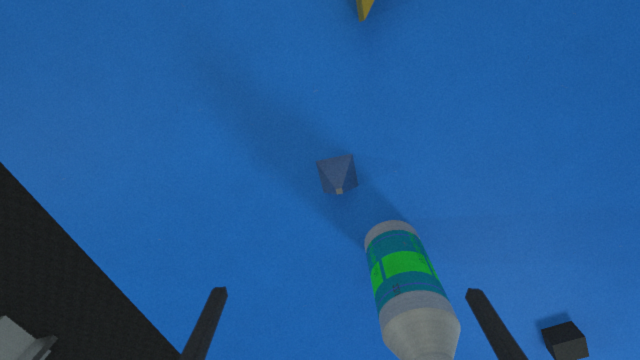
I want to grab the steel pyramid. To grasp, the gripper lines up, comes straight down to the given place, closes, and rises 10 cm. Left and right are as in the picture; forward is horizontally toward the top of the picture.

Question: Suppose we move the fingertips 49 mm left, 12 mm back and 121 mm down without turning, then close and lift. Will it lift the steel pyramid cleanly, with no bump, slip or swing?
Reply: No.
